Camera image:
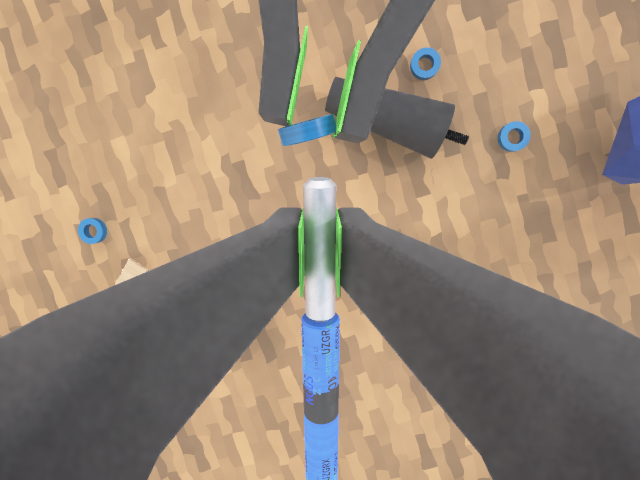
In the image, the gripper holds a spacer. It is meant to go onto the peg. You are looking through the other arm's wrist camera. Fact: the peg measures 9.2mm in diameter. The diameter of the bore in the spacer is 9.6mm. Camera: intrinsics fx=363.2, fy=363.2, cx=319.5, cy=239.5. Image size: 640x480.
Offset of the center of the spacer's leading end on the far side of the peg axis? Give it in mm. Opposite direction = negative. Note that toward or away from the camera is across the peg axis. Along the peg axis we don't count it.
+18.2
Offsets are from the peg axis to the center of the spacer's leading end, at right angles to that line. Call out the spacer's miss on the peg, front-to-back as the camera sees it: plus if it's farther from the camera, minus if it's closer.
+18.2 mm
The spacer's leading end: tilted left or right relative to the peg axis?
right
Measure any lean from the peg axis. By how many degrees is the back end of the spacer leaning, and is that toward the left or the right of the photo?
14°, toward the left.
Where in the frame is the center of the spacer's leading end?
(309, 138)
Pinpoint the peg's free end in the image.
(319, 178)
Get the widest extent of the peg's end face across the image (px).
22 px
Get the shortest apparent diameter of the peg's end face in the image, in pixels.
4 px
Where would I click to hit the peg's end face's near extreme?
(319, 181)
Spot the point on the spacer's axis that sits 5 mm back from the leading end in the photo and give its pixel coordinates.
(305, 122)
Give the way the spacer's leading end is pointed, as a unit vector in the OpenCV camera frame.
[0.25, 0.91, 0.33]
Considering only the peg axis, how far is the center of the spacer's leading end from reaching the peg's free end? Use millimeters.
9.4 mm
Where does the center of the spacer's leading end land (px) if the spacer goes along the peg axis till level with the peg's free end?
(310, 168)
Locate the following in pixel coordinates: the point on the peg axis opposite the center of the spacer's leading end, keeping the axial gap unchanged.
(319, 143)
